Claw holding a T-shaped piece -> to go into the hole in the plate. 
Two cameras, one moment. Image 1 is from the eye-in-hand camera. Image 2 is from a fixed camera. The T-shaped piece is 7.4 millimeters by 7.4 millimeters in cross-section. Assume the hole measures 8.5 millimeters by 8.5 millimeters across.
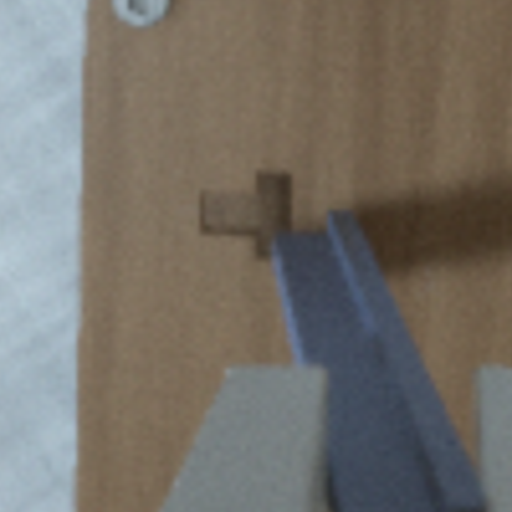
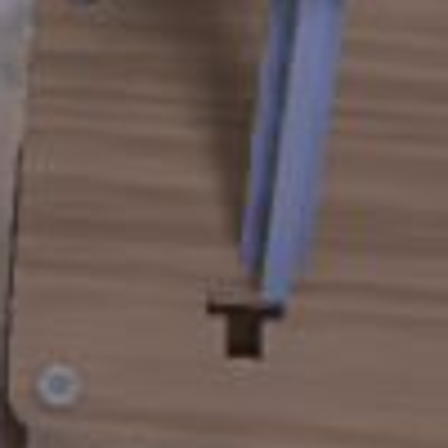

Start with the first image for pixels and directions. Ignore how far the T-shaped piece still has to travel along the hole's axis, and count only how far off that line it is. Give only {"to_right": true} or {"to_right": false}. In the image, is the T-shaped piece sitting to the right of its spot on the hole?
{"to_right": true}

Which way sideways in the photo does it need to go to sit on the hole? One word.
left

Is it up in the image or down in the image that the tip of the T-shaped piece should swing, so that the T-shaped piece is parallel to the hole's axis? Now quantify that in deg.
up, 1.3°

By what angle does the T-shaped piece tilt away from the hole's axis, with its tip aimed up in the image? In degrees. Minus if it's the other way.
-1.3

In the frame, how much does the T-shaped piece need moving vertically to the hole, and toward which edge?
3.1 mm, toward the top edge

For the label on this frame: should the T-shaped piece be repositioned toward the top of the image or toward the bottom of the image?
Top

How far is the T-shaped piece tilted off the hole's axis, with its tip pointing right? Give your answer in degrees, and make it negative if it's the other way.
-7.3

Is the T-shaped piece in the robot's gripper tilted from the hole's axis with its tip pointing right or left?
left

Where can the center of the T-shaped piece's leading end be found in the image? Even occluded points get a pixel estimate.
(312, 248)

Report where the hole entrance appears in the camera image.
(246, 214)

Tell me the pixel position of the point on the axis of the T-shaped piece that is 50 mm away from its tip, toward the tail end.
(370, 425)

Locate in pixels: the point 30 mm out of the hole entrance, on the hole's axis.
(212, 307)

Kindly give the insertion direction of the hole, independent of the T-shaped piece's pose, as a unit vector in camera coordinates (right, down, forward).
[-0.01, -0.17, 0.98]

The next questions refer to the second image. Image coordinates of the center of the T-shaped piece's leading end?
(272, 274)

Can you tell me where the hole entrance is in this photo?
(244, 324)

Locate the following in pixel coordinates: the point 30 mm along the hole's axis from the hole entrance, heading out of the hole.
(277, 172)

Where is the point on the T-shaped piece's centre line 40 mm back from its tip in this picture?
(307, 22)

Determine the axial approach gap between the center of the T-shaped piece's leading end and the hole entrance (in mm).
0.7 mm

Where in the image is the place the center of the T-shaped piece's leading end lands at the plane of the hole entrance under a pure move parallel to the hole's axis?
(271, 277)

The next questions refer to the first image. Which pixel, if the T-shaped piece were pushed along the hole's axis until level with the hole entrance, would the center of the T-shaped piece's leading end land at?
(312, 246)
